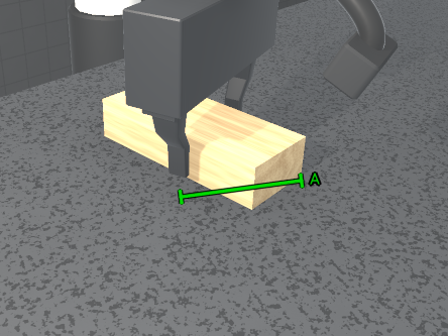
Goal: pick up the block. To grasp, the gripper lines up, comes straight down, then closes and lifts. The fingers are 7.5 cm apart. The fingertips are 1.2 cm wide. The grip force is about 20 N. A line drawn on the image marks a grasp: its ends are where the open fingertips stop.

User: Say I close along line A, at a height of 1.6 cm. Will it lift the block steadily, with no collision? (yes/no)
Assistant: no
